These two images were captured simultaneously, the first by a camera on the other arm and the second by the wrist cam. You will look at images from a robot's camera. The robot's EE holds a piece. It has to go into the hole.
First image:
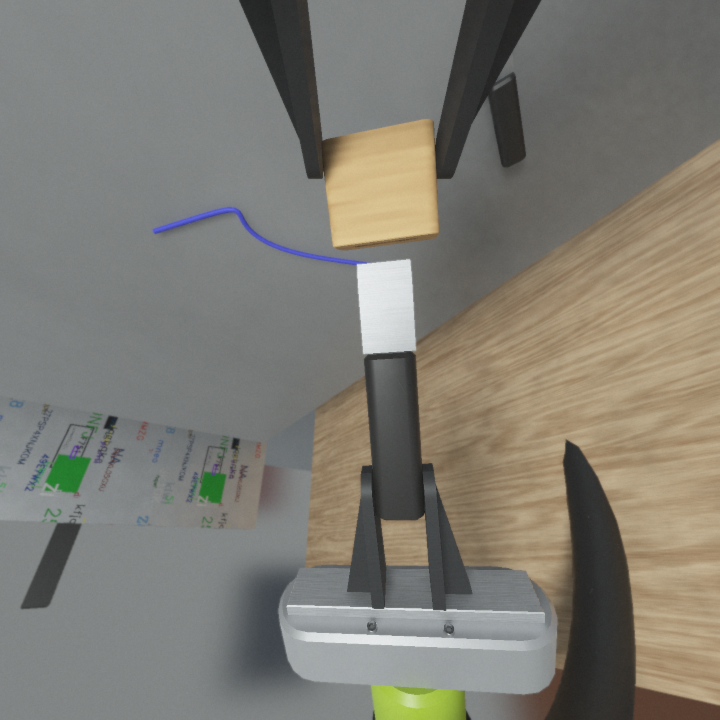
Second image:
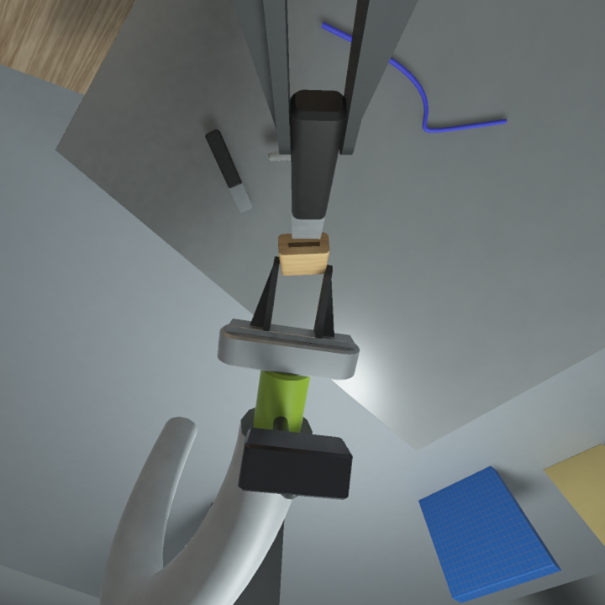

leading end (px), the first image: (383, 262)
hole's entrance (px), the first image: (385, 242)
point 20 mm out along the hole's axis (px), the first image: (389, 293)
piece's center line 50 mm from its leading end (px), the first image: (391, 382)
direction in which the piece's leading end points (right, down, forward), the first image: [-0.08, -0.99, -0.13]
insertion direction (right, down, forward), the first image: [-0.11, -0.97, -0.24]
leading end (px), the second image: (306, 238)
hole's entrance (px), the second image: (304, 244)
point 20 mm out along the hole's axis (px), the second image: (304, 229)
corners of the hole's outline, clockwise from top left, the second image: (288, 242), (319, 241), (320, 245), (288, 247)
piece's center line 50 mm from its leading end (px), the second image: (309, 198)
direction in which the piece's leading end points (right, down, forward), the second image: [-0.03, 0.24, 0.97]
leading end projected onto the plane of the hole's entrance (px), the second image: (306, 243)
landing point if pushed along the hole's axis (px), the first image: (381, 243)
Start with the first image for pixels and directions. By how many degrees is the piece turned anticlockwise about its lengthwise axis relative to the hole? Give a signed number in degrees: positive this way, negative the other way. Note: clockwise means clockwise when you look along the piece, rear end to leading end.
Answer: -2.9
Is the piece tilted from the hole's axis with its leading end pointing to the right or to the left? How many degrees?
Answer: right, 1.3°
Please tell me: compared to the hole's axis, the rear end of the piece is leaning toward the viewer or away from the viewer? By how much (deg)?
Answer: toward, 6.5°
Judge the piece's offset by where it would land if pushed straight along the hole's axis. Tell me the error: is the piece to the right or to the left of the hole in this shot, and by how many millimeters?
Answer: To the left, 1.5 millimeters
